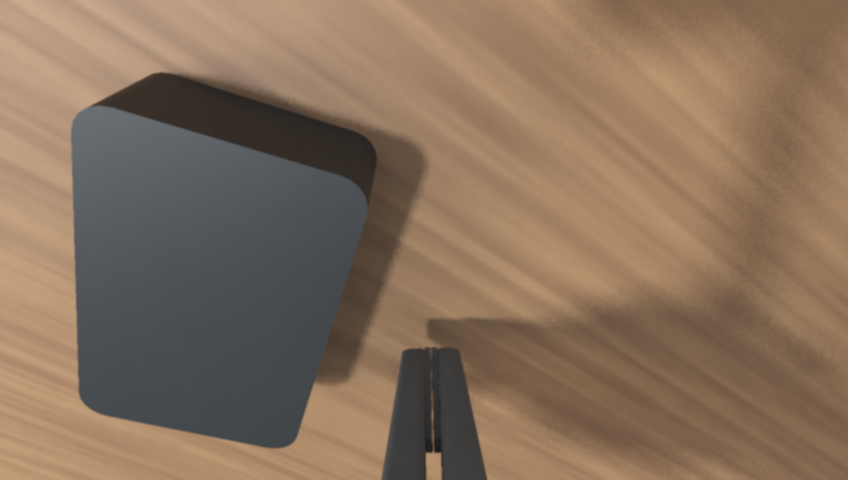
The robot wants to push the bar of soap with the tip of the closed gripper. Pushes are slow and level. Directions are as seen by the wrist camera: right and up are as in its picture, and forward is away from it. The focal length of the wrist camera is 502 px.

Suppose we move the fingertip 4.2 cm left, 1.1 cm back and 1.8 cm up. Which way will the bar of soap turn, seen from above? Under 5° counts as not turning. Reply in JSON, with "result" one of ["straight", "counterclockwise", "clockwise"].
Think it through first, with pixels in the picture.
The push goes from (431, 354) to (269, 294).
In the picture, it goes mostly left.
The center of mass is at (224, 281).
The push's line passes through the center of mass.
Pushing left, through the center of mass, slides it with almost no turn.
Answer: {"result": "straight"}
